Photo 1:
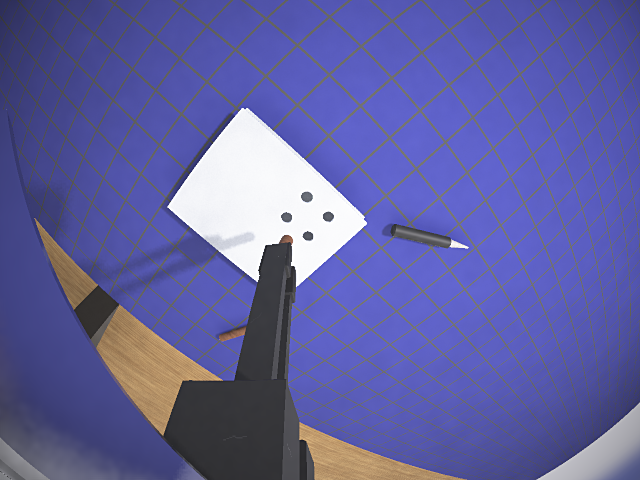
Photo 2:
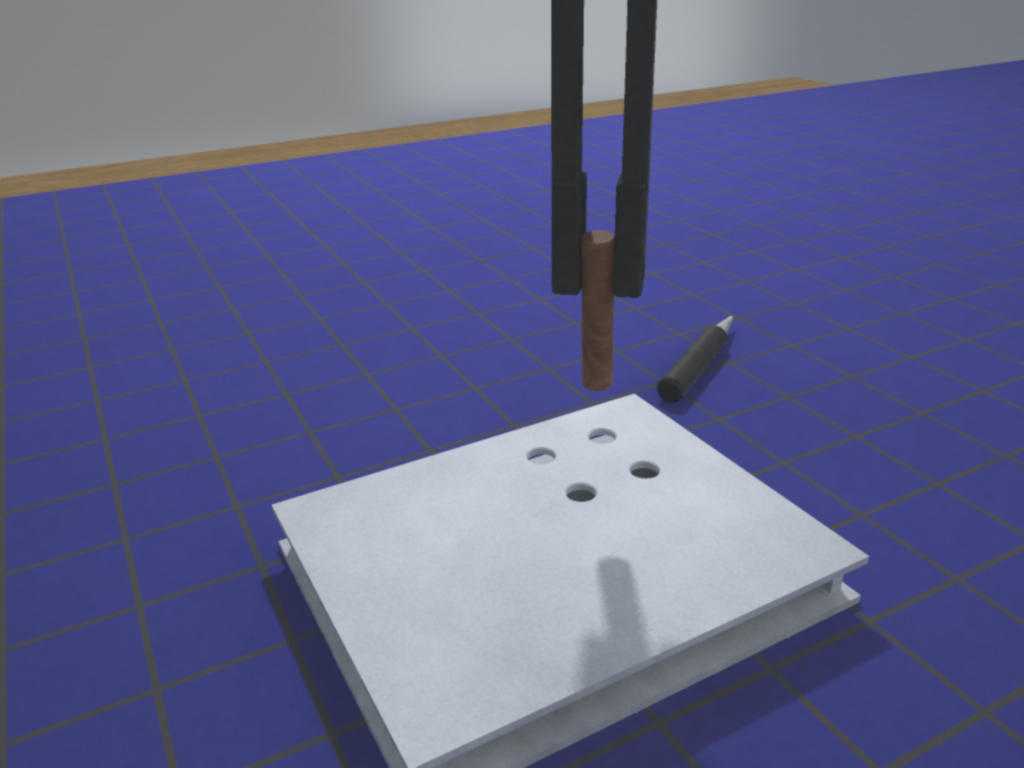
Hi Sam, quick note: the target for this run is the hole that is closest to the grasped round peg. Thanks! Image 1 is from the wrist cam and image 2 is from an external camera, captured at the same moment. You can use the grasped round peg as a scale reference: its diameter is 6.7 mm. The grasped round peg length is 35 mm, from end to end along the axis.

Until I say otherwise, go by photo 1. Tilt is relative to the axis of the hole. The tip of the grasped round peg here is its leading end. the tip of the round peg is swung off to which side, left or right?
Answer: right
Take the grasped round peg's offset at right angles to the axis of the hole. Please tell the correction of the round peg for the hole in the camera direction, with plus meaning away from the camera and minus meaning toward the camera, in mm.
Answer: -1.5 mm
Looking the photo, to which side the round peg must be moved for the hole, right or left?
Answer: Left
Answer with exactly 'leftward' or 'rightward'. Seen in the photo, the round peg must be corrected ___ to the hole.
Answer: leftward
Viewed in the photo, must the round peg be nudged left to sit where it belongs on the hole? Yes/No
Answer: Yes
